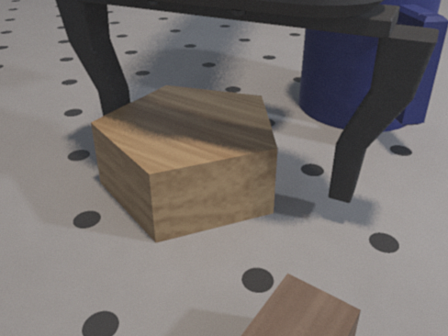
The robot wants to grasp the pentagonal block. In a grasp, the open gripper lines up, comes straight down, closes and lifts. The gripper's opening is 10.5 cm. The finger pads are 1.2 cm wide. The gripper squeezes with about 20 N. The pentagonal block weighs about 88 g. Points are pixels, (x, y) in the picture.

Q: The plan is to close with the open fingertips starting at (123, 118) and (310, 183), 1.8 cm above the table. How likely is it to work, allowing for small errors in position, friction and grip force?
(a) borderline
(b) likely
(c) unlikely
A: b
